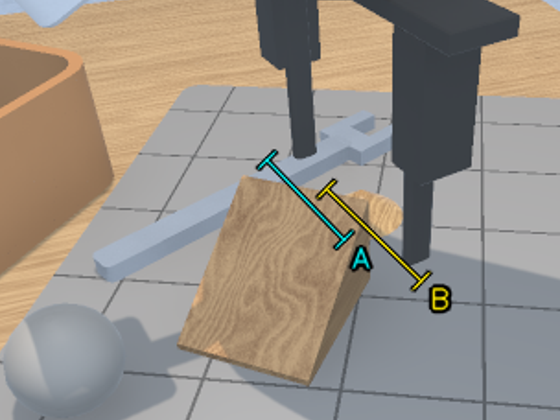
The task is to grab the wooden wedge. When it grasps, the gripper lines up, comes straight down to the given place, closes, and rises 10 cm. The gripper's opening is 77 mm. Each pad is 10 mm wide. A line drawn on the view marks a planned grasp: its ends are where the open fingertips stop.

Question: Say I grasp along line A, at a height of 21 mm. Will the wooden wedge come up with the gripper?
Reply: No
